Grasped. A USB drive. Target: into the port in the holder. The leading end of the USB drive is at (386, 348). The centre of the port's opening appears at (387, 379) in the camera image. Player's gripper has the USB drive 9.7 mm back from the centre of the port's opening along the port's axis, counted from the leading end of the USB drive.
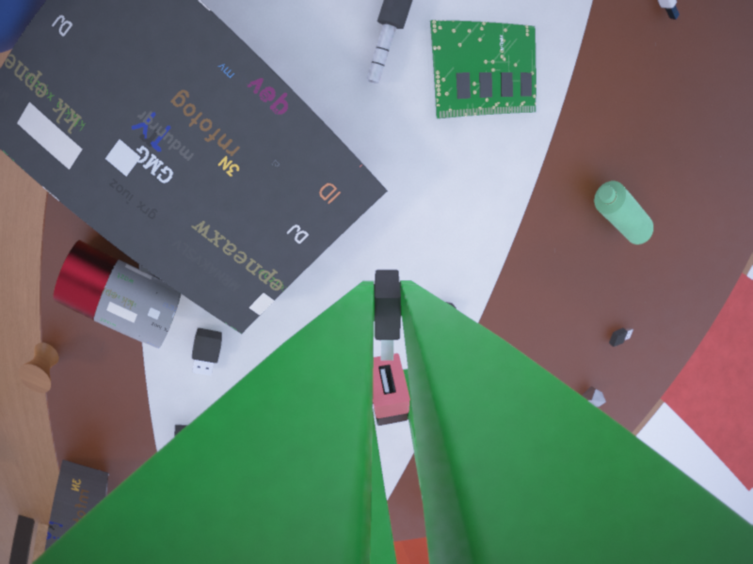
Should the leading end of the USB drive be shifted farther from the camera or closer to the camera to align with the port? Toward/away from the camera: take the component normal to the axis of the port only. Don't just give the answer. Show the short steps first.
Tip at (386, 348), port at (387, 379)
Gap along the axis ≈ 9.7 mm
Pushed straight in, it lands at (387, 360)
Its miss has a component of 18.2 px farther from the camera
Scale that way ≈ 2.34 px/mm
Offset = 18.2 / 2.34 = 7.8 mm
=> closer

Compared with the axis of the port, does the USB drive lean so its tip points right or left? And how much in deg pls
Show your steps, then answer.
Tip at (386, 348)
30 mm back along its center line: (387, 283)
If it were straight, that would be at (384, 300)
The difference has a component of 3.6 px right
At about 3.24 px/mm, that's 3.6 / 3.24 = 1.1 mm
Its tail end leans asin(1.1 / 30) = 2° that way, so its tip points left
=> 2° left

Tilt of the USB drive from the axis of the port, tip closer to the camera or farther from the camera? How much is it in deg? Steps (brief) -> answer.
Tip at (386, 348)
30 mm back along its center line: (387, 283)
If it were straight, that would be at (384, 300)
The difference has a component of 19.1 px farther from the camera
At about 2.57 px/mm, that's 19.1 / 2.57 = 7.4 mm
Its tail end leans asin(7.4 / 30) = 14° that way, so its tip points closer to the camera
=> 14° closer

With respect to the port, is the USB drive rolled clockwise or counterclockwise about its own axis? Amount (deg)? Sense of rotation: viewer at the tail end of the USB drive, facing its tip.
10° clockwise
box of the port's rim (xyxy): [377, 363, 396, 395]
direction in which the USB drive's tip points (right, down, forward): [0.01, 0.80, 0.60]
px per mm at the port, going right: 2.7
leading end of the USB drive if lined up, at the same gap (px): (386, 367)
